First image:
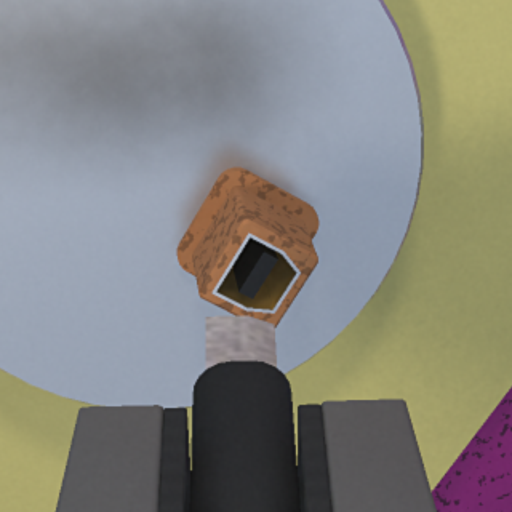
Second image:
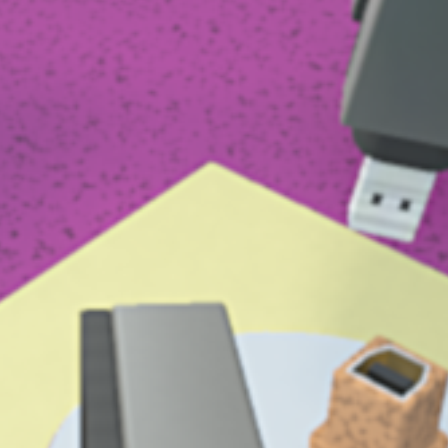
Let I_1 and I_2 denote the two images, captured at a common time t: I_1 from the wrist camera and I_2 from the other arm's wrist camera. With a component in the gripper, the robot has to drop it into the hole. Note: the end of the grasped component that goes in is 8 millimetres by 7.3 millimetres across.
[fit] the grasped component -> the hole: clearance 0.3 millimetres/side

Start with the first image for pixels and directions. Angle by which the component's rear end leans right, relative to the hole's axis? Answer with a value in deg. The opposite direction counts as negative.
-7
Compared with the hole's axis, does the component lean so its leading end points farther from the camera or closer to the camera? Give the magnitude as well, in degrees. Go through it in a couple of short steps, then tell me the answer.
If it were straight, the component would be seen about 27° from end-on
It's seen about 34° from end-on
Its rear end leans 34 - 27 = 7° farther from the camera, so its leading end points closer to the camera
Final answer: closer, 7°
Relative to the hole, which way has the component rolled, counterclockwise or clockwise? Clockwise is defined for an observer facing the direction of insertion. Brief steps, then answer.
Across its leading end, its midline runs from x=207, y=346 to x=274, y=344
Matched to the hole, that would run from x=212, y=331 to x=269, y=359
So it's rolled about 32° counterclockwise
Final answer: counterclockwise
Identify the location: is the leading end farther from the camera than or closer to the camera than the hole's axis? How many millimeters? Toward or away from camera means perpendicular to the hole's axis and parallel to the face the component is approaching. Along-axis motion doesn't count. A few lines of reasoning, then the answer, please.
The first image: leading end at x=240, y=345, hole at x=259, y=278
The second image: leading end at x=380, y=217, hole at x=392, y=370
Let g be the gap along the axis, d the offset away from the first image's camera, and s the offset to the right in the first image
s ≈ -4.1 mm
In the first image it looks 6.4 mm out along the axis: 0.42 g + 0.91 d + 0.03 s = 6.4
In the second image it looks 18.8 mm out along the axis: 0.77 g + 0.18 d + 0.61 s = 18.8
Solving: g = 29.1 mm, d = -6.3 mm
Final answer: closer, 6.3 mm
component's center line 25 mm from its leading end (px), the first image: x=244, y=495
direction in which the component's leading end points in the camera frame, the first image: [-0.02, -0.63, 0.77]
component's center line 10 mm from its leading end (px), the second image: x=401, y=156
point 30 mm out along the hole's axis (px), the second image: x=423, y=191
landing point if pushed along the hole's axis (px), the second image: x=352, y=390
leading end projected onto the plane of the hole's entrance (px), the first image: x=217, y=243
